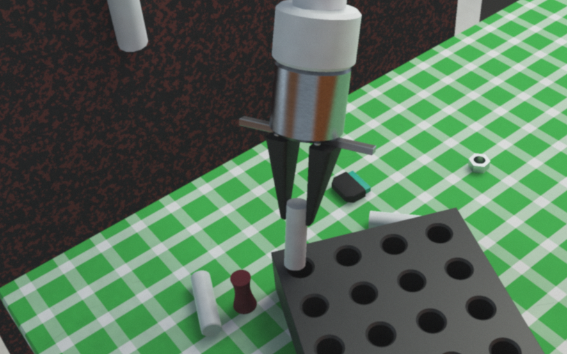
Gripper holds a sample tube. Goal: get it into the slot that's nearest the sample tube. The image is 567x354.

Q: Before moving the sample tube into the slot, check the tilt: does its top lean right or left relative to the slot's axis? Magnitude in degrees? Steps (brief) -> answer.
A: Tip at x=294, y=264
50 mm back along its center line: x=297, y=216
If it were straight, that would be at x=290, y=225
The difference has a component of 7.0 px right
At about 1.2 px/mm, that's 7.0 / 1.2 = 5.8 mm
Its top leans asin(5.8 / 50) = 7° that way, so its tip points left
Answer: 7° right
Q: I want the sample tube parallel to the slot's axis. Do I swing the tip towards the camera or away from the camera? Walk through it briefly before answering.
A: Tip at x=294, y=264
50 mm back along its center line: x=297, y=216
If it were straight, that would be at x=290, y=225
The difference has a component of 10.4 px away from the camera
At about 0.88 px/mm, that's 10.4 / 0.88 = 11.8 mm
Its top leans asin(11.8 / 50) = 14° that way, so its tip points towards the camera
Answer: Away
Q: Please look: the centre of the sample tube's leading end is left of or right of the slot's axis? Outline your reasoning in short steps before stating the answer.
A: Tip at x=294, y=264, slot at x=300, y=267
Gap along the axis ≈ 2.3 mm
Pushed straight in, it lands at x=294, y=266
Its miss has a component of 5.7 px left
Scale that way ≈ 1.15 px/mm
Offset = 5.7 / 1.15 = 5.0 mm
Answer: Left
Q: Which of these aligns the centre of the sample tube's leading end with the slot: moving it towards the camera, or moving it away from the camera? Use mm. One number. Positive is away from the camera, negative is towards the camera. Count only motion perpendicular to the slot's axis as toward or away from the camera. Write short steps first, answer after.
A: Tip at x=294, y=264, slot at x=300, y=267
Gap along the axis ≈ 2.3 mm
Pushed straight in, it lands at x=294, y=266
Its miss has a component of 1.2 px away from the camera
Scale that way ≈ 0.89 px/mm
Offset = 1.2 / 0.89 = 1.3 mm
Answer: -1.3
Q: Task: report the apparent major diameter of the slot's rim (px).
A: 24
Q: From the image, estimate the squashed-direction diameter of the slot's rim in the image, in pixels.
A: 18
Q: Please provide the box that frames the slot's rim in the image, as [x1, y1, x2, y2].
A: [288, 258, 312, 276]
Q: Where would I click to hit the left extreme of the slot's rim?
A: x=288, y=268
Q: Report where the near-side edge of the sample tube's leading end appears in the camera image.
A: x=295, y=270
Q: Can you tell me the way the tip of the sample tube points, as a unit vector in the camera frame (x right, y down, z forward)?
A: [-0.04, 0.88, 0.48]
